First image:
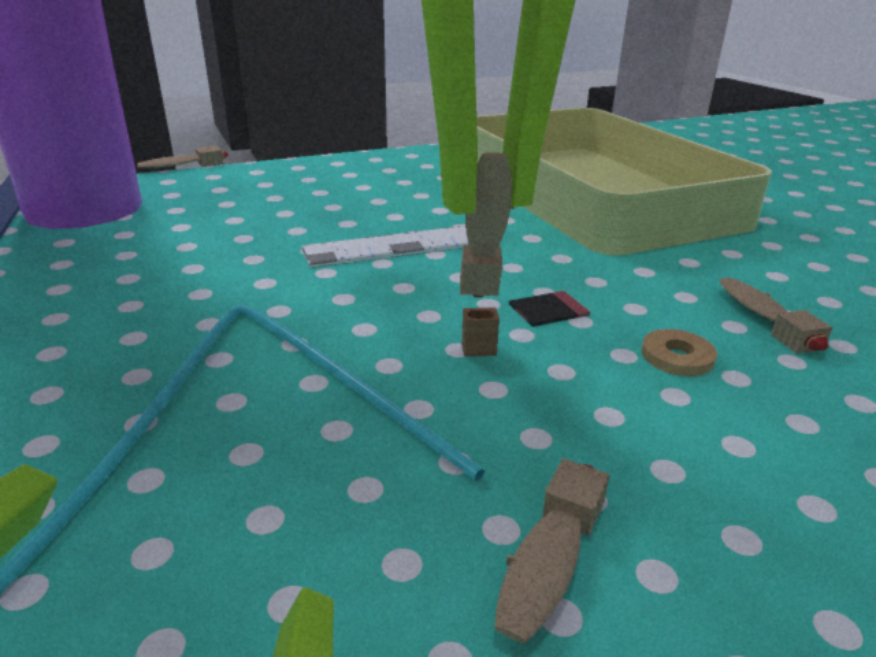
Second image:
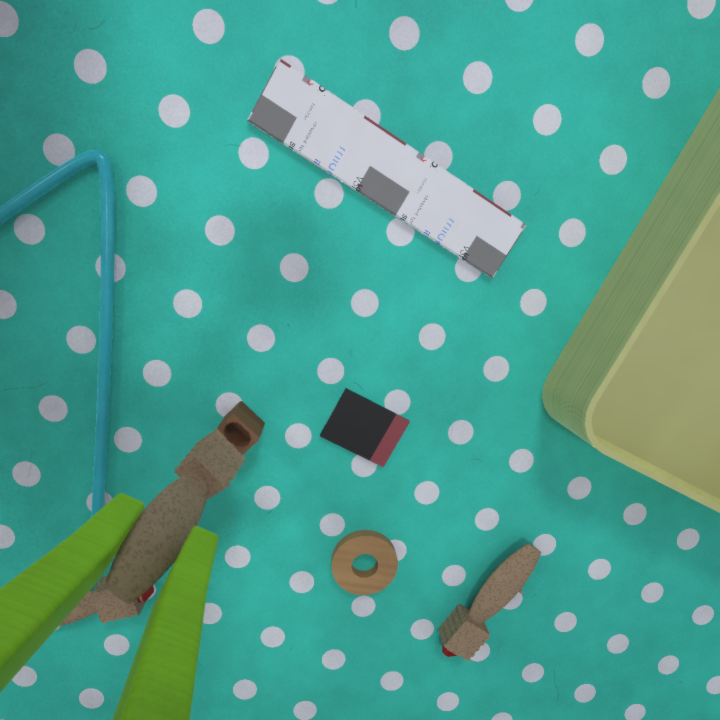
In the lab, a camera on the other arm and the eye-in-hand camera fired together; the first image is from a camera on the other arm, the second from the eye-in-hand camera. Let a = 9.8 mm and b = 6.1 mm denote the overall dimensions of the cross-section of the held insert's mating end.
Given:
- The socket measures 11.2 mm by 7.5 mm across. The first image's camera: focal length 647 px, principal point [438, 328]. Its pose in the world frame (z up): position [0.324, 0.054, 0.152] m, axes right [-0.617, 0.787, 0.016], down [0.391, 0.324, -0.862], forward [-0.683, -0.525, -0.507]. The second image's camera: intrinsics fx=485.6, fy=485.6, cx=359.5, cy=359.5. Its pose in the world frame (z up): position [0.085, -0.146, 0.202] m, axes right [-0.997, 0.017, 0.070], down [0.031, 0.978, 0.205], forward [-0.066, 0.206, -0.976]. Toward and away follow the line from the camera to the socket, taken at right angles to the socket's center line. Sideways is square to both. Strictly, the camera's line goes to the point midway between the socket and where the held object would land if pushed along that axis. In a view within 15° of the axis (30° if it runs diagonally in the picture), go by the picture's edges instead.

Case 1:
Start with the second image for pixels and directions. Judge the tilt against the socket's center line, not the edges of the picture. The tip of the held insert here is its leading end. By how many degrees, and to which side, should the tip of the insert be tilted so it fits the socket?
6° to the left
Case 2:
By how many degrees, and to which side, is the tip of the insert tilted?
6° to the right
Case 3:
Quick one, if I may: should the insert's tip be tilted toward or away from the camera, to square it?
Away
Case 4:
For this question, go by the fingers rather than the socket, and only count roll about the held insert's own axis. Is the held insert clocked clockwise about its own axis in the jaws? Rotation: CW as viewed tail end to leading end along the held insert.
yes
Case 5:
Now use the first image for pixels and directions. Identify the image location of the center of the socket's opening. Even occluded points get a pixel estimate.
[481, 313]
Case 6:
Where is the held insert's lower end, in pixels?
[477, 295]
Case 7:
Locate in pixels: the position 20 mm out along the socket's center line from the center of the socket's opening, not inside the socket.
[483, 271]
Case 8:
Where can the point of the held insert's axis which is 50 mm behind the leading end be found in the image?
[489, 197]
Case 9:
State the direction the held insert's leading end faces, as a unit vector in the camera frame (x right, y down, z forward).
[-0.04, 0.67, 0.75]
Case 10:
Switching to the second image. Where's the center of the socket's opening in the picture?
[237, 435]
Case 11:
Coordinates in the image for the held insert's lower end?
[227, 442]
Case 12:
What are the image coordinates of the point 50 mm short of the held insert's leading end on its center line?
[156, 540]
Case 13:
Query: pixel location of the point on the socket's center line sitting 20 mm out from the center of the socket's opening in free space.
[227, 455]
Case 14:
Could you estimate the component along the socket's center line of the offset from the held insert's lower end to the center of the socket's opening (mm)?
9.1 mm
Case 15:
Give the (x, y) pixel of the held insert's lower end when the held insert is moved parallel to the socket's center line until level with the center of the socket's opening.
[232, 433]
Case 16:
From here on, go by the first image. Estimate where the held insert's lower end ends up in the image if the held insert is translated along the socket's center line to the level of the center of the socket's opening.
[476, 314]
